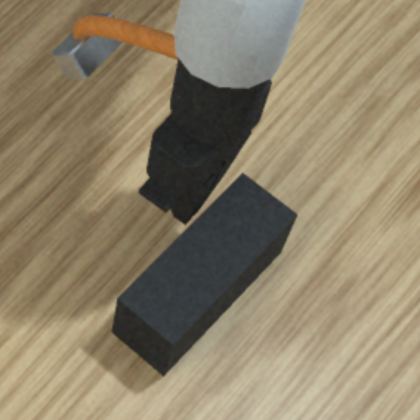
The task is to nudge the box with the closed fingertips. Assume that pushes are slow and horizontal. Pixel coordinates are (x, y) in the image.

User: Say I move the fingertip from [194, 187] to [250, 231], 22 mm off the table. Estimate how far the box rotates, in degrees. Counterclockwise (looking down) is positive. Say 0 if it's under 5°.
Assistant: -25
